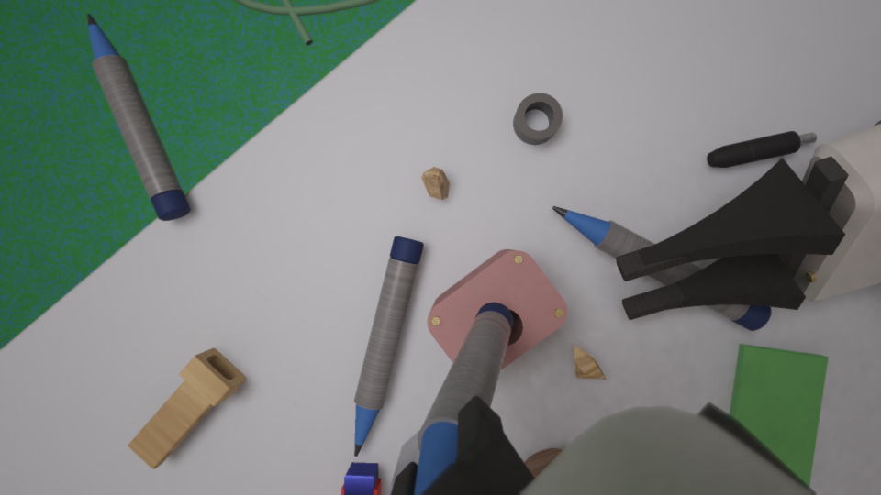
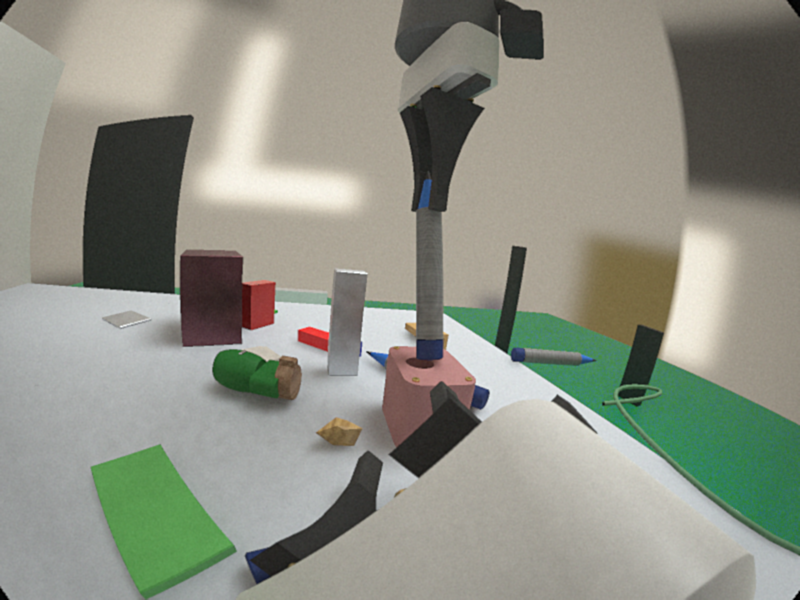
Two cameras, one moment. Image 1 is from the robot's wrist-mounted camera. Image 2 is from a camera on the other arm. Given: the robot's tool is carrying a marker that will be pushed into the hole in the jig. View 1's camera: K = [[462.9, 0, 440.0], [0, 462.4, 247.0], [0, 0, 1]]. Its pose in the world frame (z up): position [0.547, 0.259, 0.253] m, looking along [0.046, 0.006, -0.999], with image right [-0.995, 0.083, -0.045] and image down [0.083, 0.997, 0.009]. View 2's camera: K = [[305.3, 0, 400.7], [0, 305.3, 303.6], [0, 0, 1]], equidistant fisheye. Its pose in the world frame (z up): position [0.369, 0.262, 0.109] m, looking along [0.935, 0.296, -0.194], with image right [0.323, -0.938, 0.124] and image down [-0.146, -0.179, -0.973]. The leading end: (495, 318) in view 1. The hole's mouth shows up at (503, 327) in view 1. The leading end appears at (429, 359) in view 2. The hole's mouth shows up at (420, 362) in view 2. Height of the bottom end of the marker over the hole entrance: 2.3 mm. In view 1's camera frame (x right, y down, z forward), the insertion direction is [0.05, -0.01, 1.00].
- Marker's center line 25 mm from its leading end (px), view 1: (486, 342)
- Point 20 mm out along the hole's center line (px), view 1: (508, 336)
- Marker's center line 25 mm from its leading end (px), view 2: (429, 316)
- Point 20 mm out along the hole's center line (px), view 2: (425, 330)
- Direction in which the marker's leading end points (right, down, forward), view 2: [-0.01, 1.00, -0.08]
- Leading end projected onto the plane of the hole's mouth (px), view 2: (429, 362)
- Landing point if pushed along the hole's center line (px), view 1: (494, 317)
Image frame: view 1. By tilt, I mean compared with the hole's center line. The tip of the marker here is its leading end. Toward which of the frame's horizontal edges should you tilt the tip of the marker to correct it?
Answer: Toward the bottom edge
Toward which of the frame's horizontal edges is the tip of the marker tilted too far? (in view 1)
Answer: Toward the top edge
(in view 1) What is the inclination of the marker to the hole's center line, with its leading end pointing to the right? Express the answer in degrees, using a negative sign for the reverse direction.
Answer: 12
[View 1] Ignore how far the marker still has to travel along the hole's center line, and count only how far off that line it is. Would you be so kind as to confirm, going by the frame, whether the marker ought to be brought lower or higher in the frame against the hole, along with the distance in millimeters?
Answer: Lower, 4.2 mm
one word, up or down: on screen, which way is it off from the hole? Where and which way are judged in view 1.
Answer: up
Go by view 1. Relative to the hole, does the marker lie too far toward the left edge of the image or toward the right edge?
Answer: It lies too far toward the left edge.
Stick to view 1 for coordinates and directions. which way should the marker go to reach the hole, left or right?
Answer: right
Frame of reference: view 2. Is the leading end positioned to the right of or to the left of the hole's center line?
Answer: Right
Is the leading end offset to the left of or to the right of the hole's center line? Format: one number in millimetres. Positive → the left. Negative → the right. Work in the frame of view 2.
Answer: -5.1
